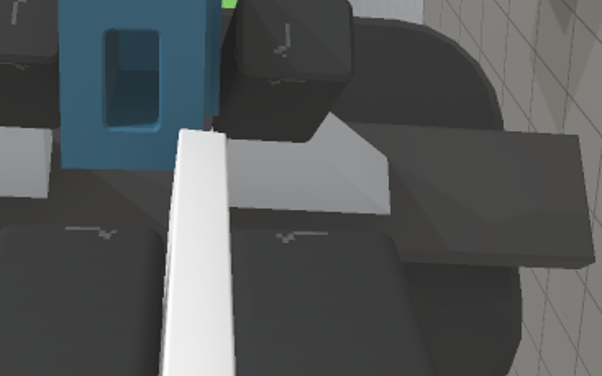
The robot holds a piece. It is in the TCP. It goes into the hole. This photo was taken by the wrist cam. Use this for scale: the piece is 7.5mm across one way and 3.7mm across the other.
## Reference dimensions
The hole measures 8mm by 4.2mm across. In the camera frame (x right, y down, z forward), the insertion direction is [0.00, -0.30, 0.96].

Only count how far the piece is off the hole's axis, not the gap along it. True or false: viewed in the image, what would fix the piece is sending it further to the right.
False
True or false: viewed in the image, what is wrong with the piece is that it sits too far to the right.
True
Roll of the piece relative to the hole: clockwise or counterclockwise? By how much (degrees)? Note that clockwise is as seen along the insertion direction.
clockwise, 5.3°
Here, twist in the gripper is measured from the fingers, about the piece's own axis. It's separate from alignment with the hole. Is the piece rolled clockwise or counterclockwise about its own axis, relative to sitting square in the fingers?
clockwise
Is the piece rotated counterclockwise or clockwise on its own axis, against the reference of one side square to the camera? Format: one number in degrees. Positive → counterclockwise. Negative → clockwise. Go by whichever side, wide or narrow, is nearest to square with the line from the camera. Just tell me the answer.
-5.3
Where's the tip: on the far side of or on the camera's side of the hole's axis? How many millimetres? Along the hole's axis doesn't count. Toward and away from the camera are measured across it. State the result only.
far side, 7.1 mm
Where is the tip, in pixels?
[197, 174]
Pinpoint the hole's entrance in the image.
[131, 81]
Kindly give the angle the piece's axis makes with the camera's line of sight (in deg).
26.0°
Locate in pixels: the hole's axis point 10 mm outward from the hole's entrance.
[121, 133]
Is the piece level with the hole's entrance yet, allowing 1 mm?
yes
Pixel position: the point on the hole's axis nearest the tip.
[131, 84]
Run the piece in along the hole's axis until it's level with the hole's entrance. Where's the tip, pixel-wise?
[197, 171]
